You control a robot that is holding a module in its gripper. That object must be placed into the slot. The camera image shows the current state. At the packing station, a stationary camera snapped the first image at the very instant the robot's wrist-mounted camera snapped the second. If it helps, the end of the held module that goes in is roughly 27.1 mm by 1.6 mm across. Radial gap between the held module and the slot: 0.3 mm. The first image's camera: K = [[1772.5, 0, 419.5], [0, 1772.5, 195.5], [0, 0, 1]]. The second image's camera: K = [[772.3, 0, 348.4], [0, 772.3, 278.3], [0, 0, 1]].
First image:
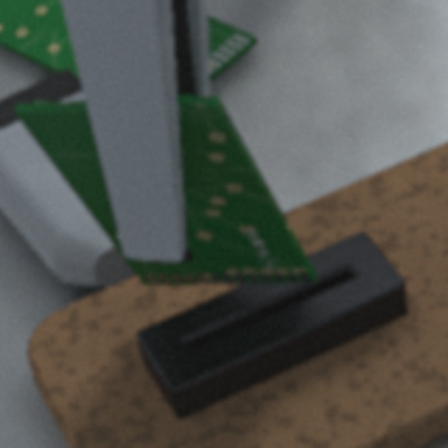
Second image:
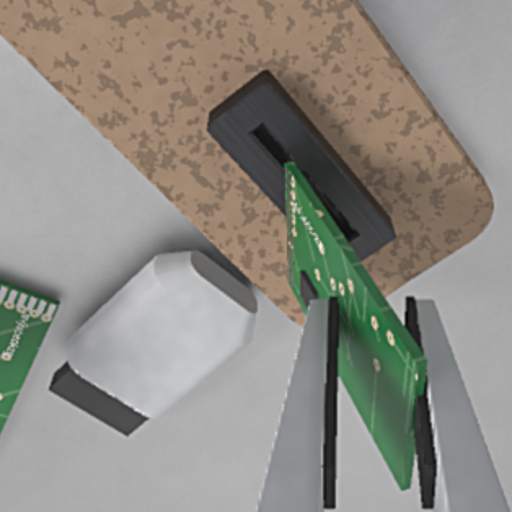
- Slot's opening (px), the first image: [271, 306]
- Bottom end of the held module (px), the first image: [230, 280]
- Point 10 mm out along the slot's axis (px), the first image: [264, 261]
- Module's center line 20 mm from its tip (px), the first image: [190, 219]
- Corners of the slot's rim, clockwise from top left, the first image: [184, 339], [349, 265], [356, 274], [191, 349]
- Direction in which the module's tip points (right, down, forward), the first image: [0.19, 0.47, 0.86]
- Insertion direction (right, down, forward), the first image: [0.05, 0.71, 0.70]
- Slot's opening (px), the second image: [306, 186]
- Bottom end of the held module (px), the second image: [290, 225]
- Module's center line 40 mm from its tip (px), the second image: [379, 374]
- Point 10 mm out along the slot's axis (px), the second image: [309, 213]
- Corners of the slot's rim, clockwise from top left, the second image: [252, 134], [262, 126], [356, 234], [346, 241]
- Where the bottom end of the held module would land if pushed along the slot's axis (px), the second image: [289, 220]
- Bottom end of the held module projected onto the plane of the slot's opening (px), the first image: [231, 288]

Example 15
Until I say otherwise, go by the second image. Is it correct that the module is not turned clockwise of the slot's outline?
No

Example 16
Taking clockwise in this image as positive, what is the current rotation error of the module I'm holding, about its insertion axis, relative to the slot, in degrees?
+36°

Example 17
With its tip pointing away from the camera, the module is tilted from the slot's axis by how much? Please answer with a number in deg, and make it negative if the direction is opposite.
-7

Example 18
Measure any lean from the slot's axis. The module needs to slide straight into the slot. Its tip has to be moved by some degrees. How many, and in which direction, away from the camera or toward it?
7 degrees, away from the camera.

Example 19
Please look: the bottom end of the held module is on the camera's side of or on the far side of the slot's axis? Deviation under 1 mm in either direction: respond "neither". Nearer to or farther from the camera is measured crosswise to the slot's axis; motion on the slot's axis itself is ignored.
Far side

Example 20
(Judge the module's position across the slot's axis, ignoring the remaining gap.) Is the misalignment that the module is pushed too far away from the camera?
Yes

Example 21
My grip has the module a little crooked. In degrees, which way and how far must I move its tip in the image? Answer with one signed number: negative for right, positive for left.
-17°

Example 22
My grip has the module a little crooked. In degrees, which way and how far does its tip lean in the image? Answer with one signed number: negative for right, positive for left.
17°

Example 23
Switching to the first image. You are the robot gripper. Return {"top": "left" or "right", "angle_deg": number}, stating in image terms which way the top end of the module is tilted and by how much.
{"top": "left", "angle_deg": 11}

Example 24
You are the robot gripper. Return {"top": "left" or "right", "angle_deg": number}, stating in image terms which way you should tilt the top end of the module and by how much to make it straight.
{"top": "right", "angle_deg": 11}
